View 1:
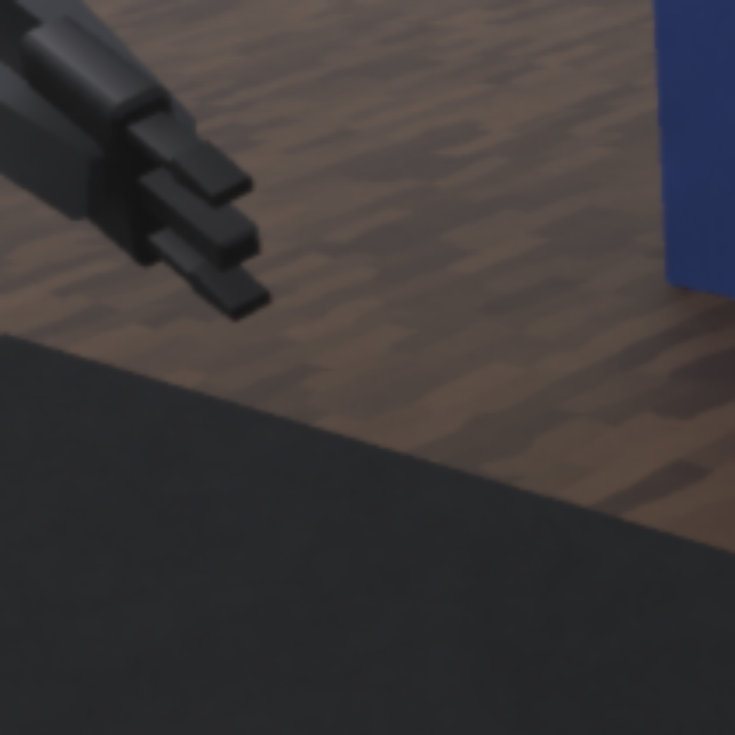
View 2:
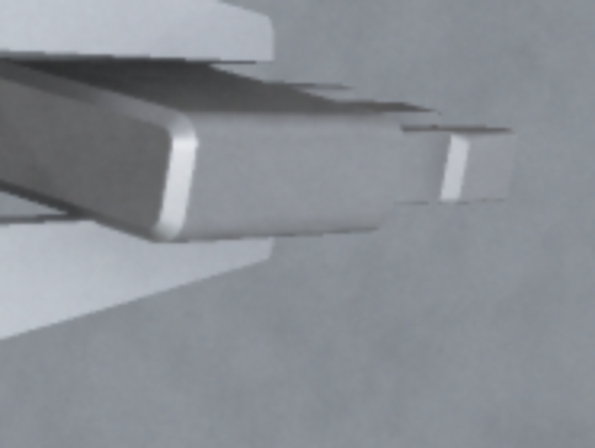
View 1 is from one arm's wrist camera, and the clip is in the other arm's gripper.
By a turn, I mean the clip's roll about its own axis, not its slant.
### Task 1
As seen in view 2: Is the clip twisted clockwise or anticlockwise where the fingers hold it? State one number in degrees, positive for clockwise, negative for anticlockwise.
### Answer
12.6
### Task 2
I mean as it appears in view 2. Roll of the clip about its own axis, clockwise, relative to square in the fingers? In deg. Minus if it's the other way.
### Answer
12.6
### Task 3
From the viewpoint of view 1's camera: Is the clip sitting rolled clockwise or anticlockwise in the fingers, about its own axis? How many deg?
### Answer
12.6 deg anticlockwise
